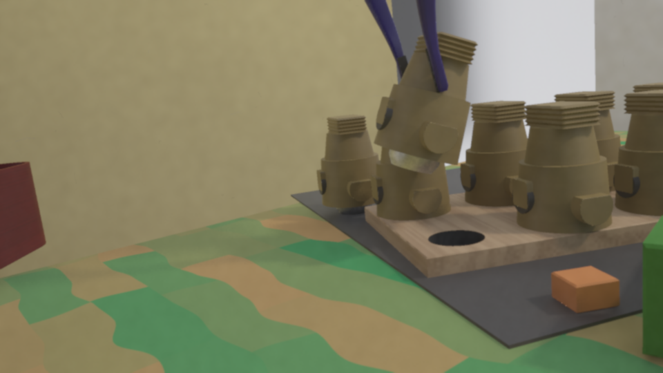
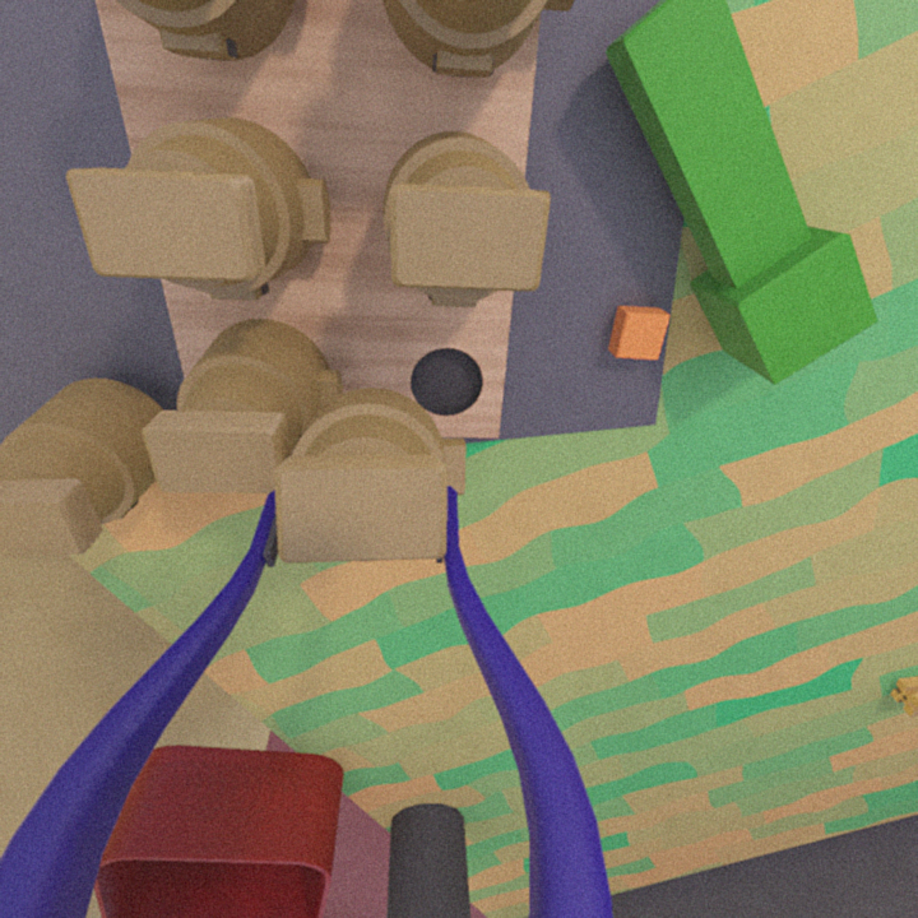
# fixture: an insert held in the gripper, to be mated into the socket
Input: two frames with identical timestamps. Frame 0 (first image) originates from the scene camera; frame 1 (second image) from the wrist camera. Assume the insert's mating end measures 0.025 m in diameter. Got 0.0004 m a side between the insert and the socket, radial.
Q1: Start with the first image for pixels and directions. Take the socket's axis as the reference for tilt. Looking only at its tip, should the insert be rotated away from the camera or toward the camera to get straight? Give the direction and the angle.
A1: Away from the camera, 4°
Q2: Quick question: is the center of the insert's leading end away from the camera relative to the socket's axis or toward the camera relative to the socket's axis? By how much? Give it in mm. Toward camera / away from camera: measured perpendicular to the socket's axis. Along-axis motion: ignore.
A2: away, 18.0 mm
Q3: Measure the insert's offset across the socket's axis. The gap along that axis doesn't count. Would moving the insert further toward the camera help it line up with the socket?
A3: Yes
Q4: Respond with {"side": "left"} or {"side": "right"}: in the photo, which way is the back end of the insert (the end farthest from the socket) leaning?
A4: {"side": "right"}
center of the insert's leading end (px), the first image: (411, 168)
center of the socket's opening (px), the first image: (456, 237)
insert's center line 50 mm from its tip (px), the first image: (439, 66)
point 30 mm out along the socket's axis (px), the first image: (452, 173)
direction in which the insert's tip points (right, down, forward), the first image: [-0.24, 0.96, 0.16]
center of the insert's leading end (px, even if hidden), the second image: (374, 454)
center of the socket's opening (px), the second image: (446, 383)
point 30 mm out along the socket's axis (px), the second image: (451, 421)
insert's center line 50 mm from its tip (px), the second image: (366, 497)
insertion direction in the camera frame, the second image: [-0.07, -0.51, 0.86]
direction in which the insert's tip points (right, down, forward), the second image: [-0.12, -0.20, 0.97]
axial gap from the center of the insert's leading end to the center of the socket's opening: 30.9 mm
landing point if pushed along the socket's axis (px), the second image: (381, 411)
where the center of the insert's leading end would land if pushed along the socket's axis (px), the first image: (416, 229)
